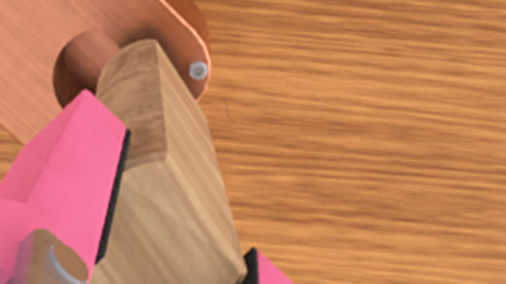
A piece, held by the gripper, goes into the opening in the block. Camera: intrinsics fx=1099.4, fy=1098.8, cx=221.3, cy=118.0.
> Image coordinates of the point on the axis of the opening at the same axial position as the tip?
(105, 91)
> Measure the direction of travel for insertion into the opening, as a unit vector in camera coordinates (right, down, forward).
[-0.02, -0.32, 0.95]
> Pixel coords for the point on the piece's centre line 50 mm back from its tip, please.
(158, 155)
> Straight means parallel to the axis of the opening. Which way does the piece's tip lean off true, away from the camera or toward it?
Away
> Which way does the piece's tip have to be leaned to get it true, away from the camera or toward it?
Toward
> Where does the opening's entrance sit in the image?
(108, 81)
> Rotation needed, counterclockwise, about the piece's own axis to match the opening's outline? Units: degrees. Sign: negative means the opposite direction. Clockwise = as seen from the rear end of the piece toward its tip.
12.3
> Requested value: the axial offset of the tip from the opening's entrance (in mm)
8 mm
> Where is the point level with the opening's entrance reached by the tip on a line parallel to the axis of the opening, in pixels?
(154, 84)
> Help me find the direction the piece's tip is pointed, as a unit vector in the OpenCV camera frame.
[-0.08, -0.23, 0.97]
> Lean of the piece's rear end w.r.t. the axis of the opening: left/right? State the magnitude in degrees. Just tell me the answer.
Right, 2.2°
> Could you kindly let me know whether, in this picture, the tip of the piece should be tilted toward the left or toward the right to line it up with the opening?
The tip should be tilted toward the right.
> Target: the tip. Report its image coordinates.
(153, 94)
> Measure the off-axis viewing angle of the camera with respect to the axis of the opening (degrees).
17.4°
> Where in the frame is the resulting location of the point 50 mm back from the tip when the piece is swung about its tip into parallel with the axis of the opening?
(141, 181)
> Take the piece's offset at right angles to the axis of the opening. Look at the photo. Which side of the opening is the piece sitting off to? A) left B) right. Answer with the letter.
B
